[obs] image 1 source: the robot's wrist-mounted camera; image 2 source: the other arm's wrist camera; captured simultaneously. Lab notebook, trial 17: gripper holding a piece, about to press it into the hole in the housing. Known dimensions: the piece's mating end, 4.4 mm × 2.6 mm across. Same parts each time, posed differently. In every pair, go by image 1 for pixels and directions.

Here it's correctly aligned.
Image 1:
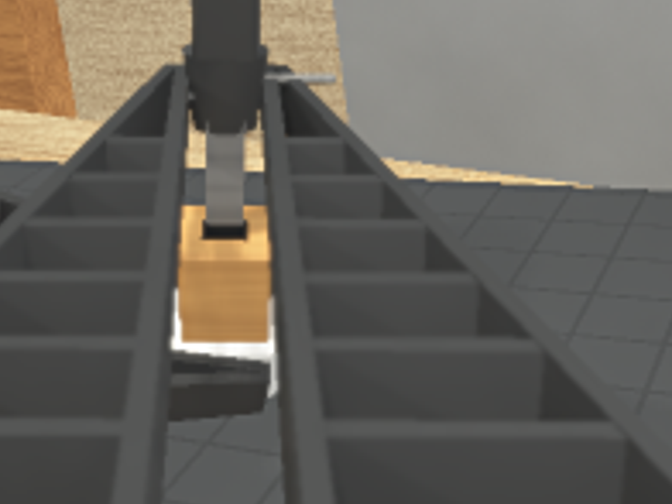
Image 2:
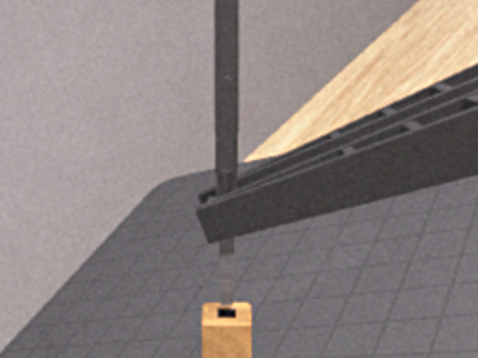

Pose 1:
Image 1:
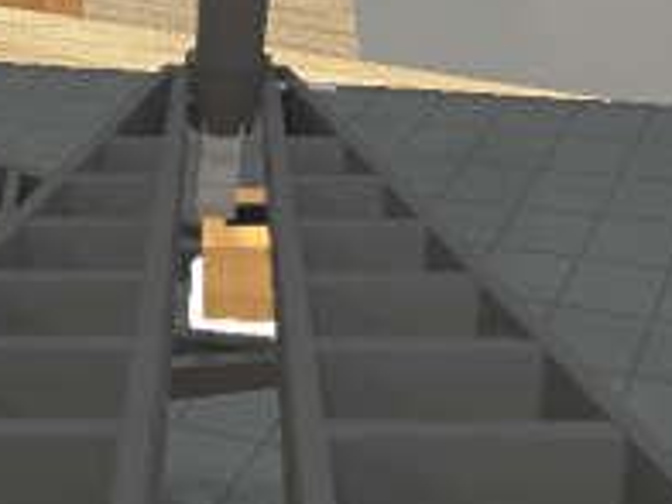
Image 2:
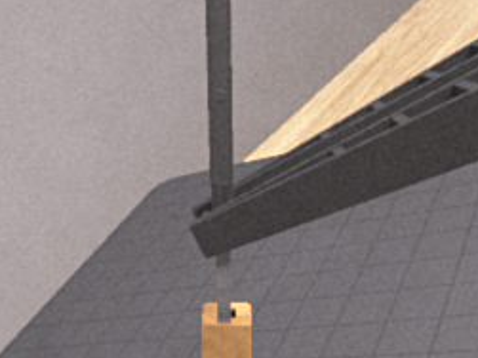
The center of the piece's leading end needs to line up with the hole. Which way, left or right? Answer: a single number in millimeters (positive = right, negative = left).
3.9
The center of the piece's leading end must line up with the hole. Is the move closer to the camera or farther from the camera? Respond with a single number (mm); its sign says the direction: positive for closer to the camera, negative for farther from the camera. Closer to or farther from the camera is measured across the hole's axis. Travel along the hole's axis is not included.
0.3
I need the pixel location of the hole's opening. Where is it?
[248, 214]
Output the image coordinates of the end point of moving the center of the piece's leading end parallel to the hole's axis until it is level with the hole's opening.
[215, 212]

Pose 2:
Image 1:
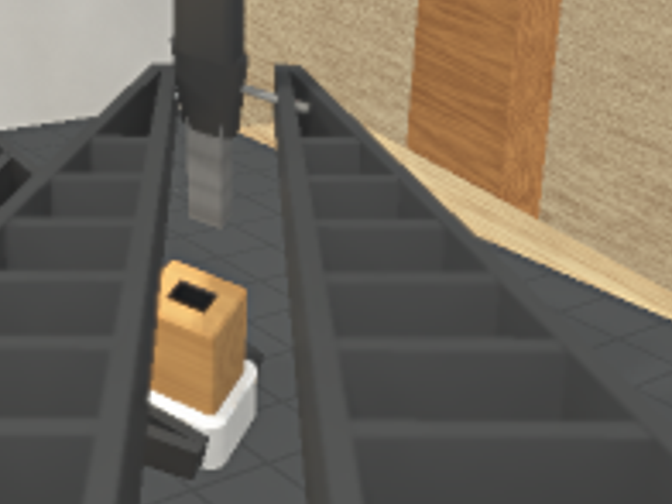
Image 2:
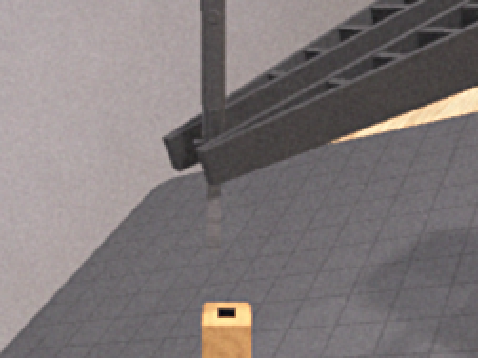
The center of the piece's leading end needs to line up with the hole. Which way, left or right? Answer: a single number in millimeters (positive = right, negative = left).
-2.2
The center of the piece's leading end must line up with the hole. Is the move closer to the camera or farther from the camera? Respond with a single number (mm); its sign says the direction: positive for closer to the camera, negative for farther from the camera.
1.4
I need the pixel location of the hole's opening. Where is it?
[192, 296]
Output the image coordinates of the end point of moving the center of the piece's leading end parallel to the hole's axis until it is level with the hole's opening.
[210, 287]

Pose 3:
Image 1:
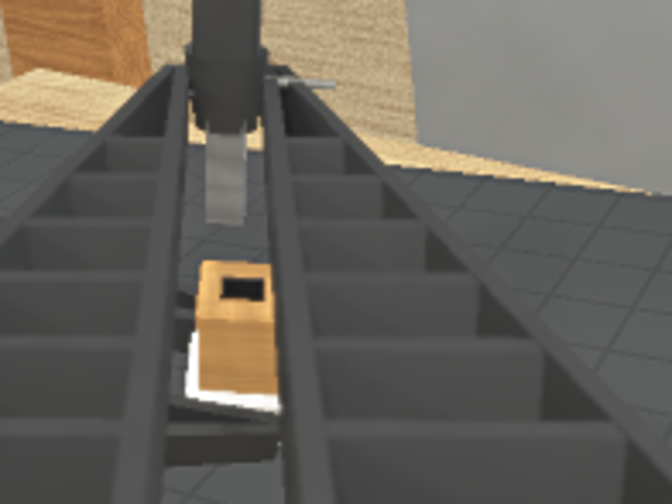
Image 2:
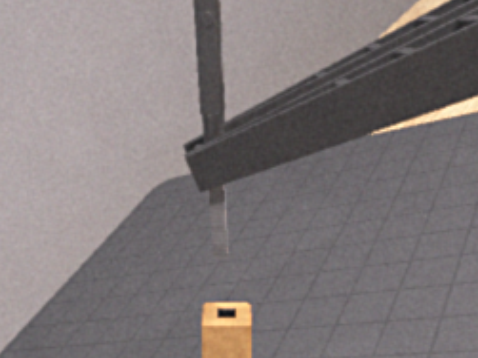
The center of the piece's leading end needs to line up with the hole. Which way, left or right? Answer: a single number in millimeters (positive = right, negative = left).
2.2
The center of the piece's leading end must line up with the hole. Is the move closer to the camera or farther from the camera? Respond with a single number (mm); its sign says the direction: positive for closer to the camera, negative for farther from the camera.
1.2
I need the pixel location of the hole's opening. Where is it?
[243, 288]
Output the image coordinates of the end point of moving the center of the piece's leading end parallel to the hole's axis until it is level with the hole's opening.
[225, 281]
